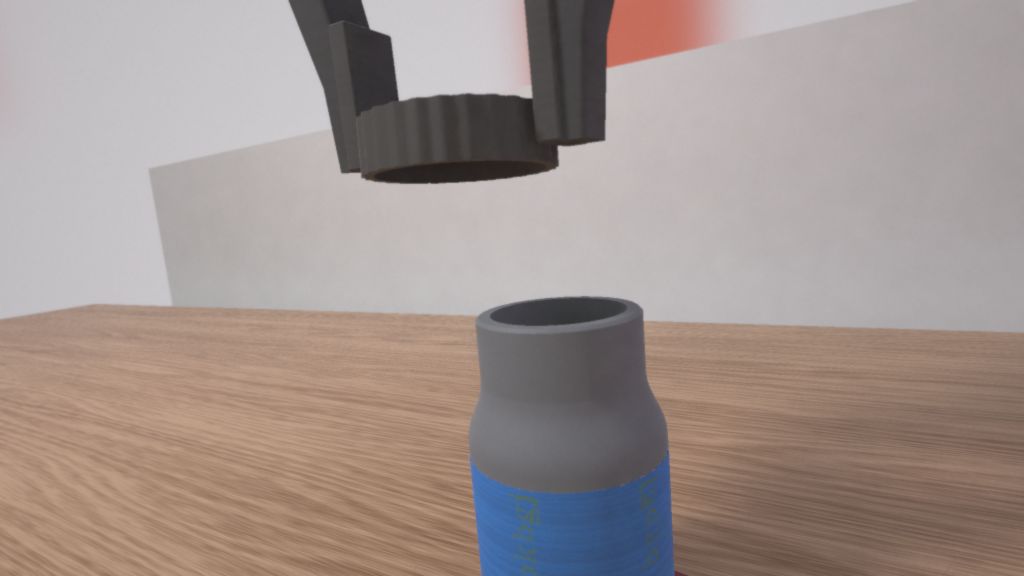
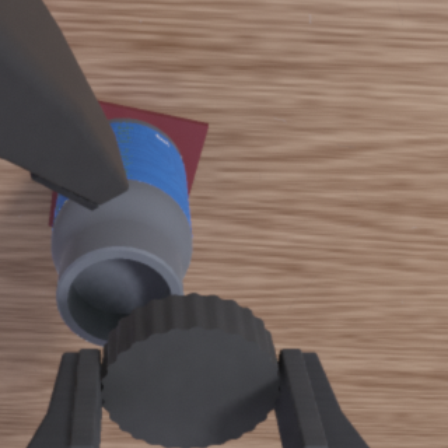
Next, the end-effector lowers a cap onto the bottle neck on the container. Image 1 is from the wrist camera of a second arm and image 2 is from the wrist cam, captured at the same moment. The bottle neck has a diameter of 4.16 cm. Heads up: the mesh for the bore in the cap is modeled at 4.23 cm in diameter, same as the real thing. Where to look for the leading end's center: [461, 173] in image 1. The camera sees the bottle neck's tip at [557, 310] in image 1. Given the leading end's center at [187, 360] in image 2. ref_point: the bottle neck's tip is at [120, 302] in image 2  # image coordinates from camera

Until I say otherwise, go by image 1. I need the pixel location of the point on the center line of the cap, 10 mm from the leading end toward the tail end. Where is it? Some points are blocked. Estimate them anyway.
[458, 131]
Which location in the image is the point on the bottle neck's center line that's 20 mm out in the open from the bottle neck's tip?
[551, 230]
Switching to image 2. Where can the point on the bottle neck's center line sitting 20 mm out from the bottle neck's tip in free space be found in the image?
[118, 343]
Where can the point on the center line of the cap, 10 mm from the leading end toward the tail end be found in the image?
[189, 386]
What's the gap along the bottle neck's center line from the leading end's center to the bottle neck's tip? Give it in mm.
35.6 mm
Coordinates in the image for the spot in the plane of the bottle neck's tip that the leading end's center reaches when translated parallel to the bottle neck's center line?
[182, 284]
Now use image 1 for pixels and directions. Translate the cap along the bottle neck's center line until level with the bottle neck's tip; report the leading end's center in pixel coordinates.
[475, 315]
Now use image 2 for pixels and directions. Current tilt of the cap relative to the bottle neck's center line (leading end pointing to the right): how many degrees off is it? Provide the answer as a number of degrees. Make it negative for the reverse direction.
0
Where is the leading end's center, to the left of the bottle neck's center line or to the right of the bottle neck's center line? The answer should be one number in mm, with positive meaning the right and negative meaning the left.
20.0
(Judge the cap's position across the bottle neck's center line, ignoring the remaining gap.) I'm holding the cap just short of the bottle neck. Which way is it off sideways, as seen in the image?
Right.
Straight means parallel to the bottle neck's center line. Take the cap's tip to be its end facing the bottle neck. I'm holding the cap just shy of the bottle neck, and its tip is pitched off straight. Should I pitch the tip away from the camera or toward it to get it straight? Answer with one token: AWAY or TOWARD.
AWAY
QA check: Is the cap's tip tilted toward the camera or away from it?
The tip is tilted 2° toward the camera.
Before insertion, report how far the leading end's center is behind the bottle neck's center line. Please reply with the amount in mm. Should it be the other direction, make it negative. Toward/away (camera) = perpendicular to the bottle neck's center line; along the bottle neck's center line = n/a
-6.8
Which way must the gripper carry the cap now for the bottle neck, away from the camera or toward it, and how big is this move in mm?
Away from the camera, 6.8 mm.
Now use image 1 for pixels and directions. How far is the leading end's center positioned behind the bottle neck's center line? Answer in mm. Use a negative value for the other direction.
2.8
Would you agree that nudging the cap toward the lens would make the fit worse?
No
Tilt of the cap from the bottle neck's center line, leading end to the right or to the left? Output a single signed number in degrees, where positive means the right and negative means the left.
-1
